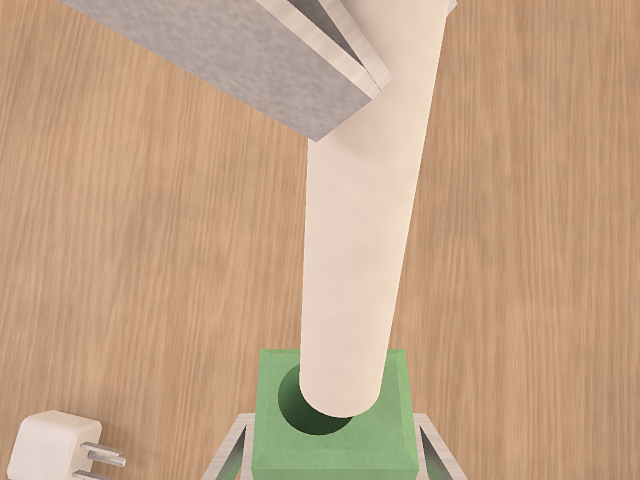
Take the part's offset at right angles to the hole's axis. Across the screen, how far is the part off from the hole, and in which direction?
3.5 mm to the right
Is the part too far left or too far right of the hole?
right
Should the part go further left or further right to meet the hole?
left
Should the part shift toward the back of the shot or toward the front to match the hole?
Toward the back
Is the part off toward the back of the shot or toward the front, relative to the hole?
Toward the front
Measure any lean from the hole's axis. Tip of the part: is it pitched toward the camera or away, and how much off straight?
Toward, 10°
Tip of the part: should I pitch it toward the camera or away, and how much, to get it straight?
Away, 10°
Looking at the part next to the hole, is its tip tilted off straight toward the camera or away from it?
Its tip is tilted off toward the camera.
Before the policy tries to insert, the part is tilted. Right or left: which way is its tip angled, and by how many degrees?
Left, 2 degrees
